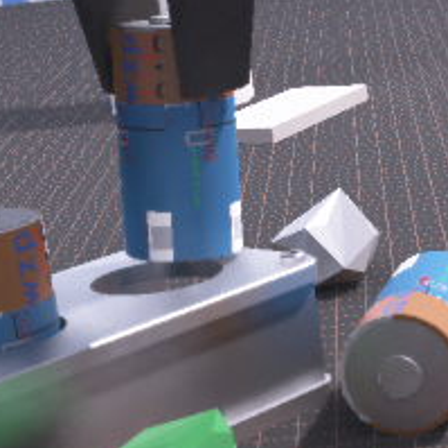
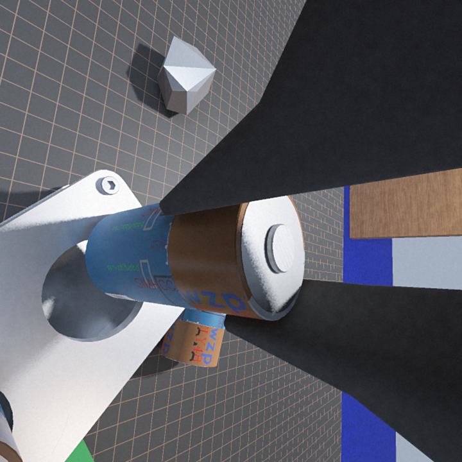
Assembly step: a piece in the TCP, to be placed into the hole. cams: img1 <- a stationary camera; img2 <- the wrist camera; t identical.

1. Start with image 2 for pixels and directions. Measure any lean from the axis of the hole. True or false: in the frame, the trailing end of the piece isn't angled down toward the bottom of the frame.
True
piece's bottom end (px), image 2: (129, 254)
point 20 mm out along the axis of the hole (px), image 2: (136, 296)
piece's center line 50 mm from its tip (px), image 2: (278, 248)
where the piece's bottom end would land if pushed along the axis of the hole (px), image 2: (125, 254)
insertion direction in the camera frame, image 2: [-0.73, 0.05, 0.68]
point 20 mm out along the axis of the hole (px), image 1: (143, 186)

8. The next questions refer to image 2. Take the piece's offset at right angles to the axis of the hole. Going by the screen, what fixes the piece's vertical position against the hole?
Bring it lower

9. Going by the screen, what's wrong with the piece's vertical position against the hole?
It's high
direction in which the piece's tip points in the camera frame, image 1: [0.04, 0.98, 0.22]
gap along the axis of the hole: 2.6 mm
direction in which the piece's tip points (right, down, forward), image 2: [-0.79, 0.07, 0.61]

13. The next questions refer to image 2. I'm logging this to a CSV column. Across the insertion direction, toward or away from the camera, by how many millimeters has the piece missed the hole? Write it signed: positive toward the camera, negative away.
-5.0

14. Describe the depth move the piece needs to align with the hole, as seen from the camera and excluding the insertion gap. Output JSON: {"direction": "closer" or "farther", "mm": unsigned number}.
{"direction": "closer", "mm": 5.0}
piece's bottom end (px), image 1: (184, 250)
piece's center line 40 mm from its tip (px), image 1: (173, 69)
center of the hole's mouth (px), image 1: (156, 276)
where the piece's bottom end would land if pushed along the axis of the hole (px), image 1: (185, 261)

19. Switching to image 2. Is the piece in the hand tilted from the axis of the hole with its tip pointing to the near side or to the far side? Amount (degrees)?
near side, 4°
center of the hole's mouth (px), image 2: (101, 288)
